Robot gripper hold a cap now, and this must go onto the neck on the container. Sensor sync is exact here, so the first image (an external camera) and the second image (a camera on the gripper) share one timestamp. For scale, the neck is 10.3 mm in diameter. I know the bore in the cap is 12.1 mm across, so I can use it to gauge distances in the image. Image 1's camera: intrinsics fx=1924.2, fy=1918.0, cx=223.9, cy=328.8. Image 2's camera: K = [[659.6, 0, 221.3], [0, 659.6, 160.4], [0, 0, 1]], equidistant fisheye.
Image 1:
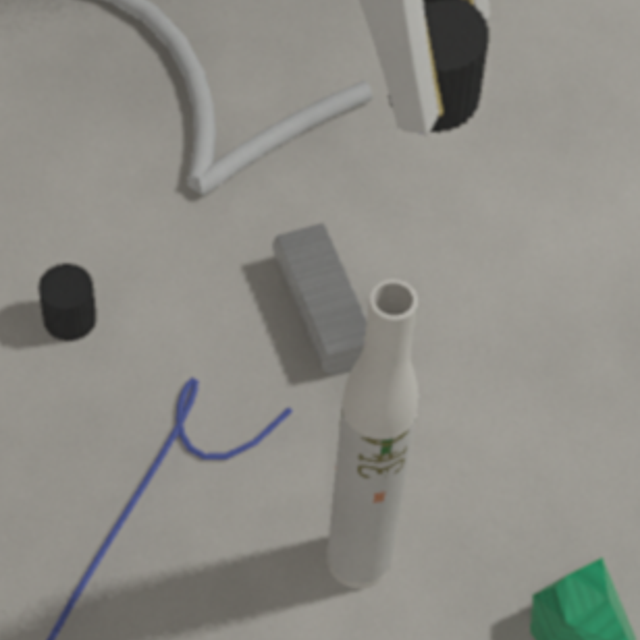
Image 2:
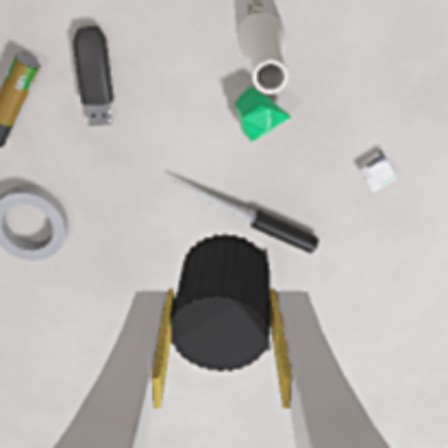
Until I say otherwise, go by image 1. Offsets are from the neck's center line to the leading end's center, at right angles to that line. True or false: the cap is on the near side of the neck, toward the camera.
True
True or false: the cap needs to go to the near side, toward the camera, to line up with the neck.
False
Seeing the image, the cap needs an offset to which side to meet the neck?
The left
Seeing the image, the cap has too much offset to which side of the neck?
The right
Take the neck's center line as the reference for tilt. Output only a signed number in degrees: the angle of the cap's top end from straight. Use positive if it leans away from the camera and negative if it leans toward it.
-4
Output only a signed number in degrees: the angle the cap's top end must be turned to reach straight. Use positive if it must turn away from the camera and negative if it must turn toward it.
4
